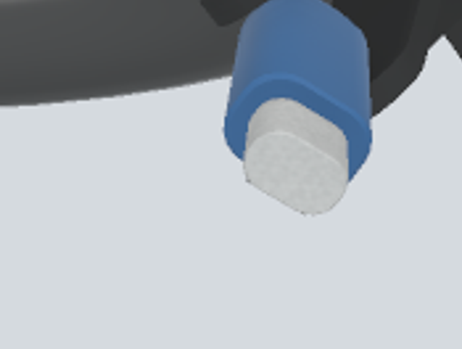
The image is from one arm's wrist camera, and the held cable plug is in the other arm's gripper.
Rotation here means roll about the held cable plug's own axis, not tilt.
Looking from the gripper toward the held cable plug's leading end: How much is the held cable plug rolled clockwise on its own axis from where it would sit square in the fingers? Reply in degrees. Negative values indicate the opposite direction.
20

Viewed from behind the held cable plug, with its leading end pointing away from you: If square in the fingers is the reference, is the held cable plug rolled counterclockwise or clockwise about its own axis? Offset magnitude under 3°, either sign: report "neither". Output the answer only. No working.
clockwise

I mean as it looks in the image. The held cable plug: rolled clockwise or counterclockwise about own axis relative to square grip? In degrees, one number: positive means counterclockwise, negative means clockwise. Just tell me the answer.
20
